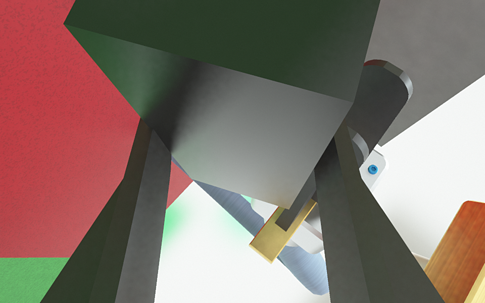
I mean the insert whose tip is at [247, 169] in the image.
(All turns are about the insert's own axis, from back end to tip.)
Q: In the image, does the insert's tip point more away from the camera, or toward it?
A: away
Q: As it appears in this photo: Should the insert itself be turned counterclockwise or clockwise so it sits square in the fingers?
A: counterclockwise
